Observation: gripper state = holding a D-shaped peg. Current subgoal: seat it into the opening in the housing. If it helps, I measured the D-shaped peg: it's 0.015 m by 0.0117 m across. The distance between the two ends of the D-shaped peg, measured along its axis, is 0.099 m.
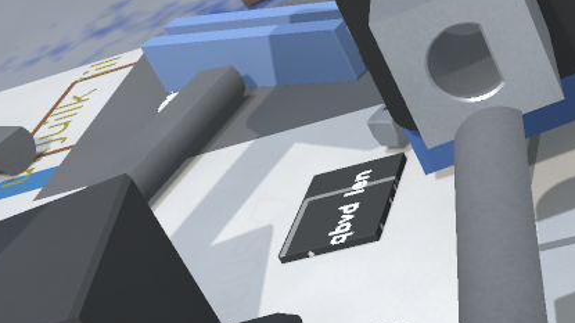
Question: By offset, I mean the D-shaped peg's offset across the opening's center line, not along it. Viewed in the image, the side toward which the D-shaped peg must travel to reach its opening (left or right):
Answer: Left
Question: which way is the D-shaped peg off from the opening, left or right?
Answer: right
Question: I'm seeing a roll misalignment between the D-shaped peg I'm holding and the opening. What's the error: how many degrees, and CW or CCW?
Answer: 17° CW
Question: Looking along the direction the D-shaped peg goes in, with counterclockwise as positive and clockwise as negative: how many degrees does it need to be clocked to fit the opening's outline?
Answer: 17°
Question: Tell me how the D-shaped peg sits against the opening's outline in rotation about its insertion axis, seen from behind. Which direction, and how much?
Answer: Clockwise, 17 degrees
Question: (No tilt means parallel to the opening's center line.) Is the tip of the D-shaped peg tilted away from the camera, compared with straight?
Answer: No
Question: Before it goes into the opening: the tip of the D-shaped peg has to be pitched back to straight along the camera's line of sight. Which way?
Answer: Away from the lens
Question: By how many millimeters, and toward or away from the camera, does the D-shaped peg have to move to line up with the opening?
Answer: 2.3 mm toward the camera.
